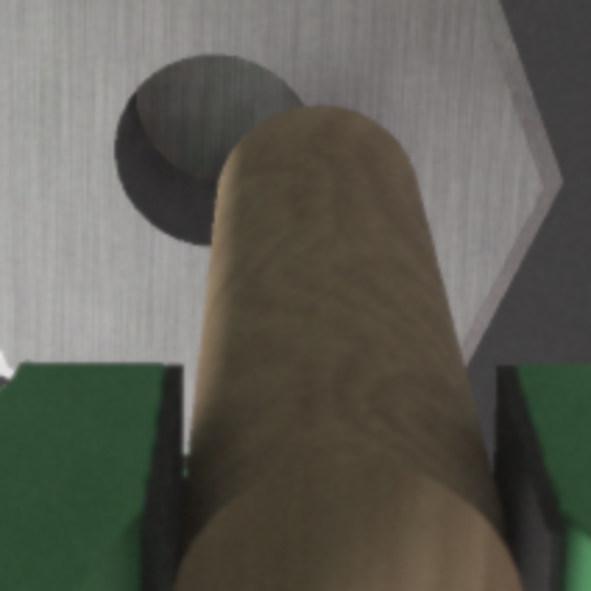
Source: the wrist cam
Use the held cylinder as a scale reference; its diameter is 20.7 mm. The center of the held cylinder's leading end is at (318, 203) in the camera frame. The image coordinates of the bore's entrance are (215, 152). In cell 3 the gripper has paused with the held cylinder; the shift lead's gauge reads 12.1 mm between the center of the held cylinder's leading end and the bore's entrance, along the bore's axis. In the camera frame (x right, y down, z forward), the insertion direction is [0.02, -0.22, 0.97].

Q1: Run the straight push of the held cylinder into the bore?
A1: Not yet. Tilt the held cylinder's back end 2° further from the camera, pivoting on its tip. Move the held cylinder 11.4 mm to the left. Then slide it straight in.
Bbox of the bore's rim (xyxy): [114, 54, 316, 247]
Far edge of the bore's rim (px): (204, 246)
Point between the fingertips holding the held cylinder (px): (338, 498)
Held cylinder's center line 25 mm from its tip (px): (324, 294)
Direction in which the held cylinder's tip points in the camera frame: [-0.01, -0.18, 0.98]
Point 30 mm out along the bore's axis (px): (192, 259)
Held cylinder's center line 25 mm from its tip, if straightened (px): (314, 304)
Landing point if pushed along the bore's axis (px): (319, 163)
